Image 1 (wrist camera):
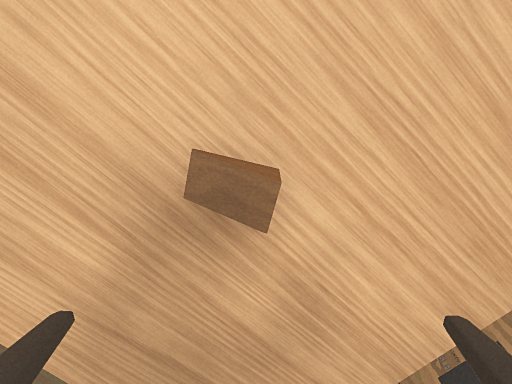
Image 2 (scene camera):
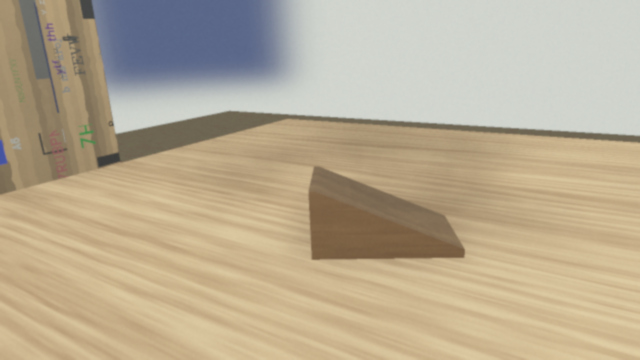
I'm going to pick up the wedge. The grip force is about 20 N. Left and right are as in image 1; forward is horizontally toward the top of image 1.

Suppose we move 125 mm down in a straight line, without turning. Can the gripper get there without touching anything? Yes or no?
No
